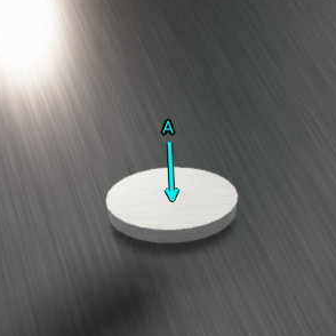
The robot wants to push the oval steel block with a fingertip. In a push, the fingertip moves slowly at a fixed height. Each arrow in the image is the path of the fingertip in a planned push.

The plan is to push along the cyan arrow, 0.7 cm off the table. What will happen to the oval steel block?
It slides along with almost no turn.

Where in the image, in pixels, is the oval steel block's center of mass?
(172, 204)
